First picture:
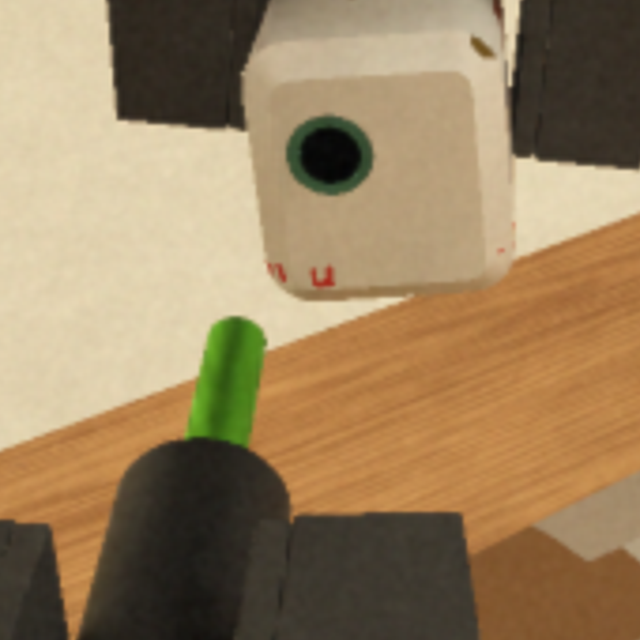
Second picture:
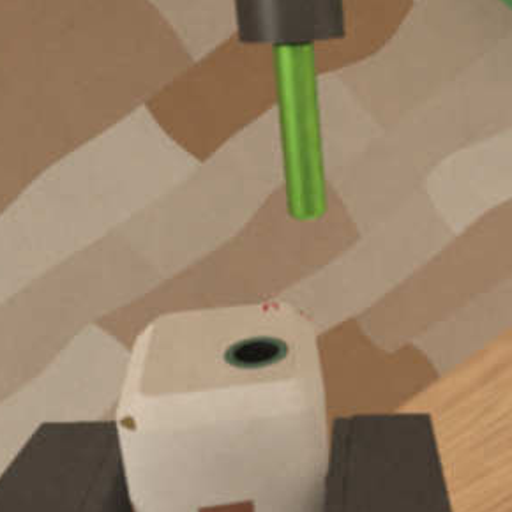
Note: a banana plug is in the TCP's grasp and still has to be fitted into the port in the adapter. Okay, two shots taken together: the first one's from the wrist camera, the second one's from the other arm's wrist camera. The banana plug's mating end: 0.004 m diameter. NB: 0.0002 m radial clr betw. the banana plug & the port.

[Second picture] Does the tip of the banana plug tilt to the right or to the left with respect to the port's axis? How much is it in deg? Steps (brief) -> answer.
Tip at (308, 216)
20 mm back along its center line: (290, 17)
If it were straight, that would be at (293, 18)
The difference has a component of 2.4 px to the left
At about 10.6 px/mm, that's 2.4 / 10.6 = 0.2 mm
Its rear end leans asin(0.2 / 20) = 1° that way, so its tip points to the right
=> 1° right

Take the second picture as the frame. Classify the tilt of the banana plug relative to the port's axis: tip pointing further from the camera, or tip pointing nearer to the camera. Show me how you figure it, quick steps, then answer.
If it were straight, the banana plug would be seen about 70° from end-on
It's seen about 74° from end-on
Its rear end leans 74 - 70 = 4° further from the camera, so its tip points nearer to the camera
=> Nearer

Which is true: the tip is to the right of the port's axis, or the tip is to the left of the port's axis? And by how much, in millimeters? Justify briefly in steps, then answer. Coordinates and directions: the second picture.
Tip at (308, 216), port at (256, 352)
Gap along the axis ≈ 10.6 mm
Pushed straight in, it lands at (314, 308)
Its miss has a component of 61.8 px to the right
Scale that way ≈ 9.92 px/mm
Offset = 61.8 / 9.92 = 6.2 mm
=> 6.2 mm right

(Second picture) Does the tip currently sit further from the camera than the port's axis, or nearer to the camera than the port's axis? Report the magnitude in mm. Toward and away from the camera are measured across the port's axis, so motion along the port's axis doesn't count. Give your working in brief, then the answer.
The second picture: tip at (308, 216), port at (256, 352)
The first picture: tip at (237, 336), port at (330, 155)
Let g be the gap along the axis, d the offset away from the second picture's camera, and s the offset to the right in the second picture
s ≈ 6.2 mm
In the second picture it looks 13.1 mm out along the axis: 0.88 g + 0.48 d - 0.02 s = 13.1
In the first picture it looks 13.2 mm out along the axis: 0.42 g + 0.87 d + 0.26 s = 13.2
Solving: g = 10.5 mm, d = 8.2 mm
=> 8.2 mm further

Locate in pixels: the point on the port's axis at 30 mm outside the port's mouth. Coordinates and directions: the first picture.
(285, 375)

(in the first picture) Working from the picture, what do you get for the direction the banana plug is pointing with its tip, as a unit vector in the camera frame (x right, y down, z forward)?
[-0.05, -0.48, 0.88]

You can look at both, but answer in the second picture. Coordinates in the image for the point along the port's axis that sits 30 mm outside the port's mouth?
(223, 39)

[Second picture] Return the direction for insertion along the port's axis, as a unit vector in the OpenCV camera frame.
[0.01, 0.93, 0.35]

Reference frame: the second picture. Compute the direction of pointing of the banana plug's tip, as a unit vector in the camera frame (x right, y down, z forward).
[0.04, 0.95, 0.29]

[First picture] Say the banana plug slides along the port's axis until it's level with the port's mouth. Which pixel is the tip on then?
(256, 263)
